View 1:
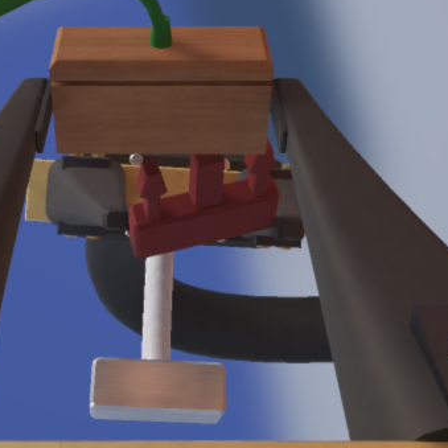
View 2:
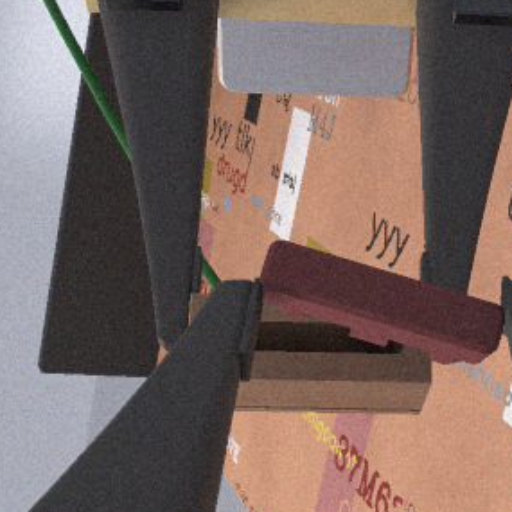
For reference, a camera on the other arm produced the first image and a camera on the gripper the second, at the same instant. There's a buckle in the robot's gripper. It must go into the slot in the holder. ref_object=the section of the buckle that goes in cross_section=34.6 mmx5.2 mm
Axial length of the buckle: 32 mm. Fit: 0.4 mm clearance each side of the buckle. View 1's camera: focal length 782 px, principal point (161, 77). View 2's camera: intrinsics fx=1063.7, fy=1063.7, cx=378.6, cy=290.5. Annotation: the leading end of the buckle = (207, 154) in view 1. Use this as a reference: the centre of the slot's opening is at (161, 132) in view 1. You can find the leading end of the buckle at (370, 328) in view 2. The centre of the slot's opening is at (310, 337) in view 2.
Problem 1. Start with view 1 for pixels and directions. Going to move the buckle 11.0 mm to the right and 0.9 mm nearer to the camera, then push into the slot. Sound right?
Not yet. That move goes the wrong way. Swing the buckle's back end 11° nearer to the camera, pivoting on its leading end. Turn it 15° anticlockwise, as seen from its back end. Move the buckle 11.0 mm to the left and 0.9 mm nearer to the camera. Then push it straight in.
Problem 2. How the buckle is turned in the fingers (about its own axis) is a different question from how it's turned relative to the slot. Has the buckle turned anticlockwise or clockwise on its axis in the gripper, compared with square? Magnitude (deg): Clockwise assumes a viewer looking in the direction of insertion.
clockwise, 16°
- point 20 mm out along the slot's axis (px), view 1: (161, 196)
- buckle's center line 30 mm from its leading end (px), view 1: (203, 227)
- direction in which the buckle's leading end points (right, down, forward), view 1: [0.00, -0.71, -0.70]
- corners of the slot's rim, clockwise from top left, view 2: (217, 320), (403, 324), (403, 354), (215, 350)
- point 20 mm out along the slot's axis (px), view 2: (311, 298)
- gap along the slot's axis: 7.1 mm
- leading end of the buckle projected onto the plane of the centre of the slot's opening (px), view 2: (368, 340)
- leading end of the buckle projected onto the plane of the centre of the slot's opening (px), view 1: (208, 130)
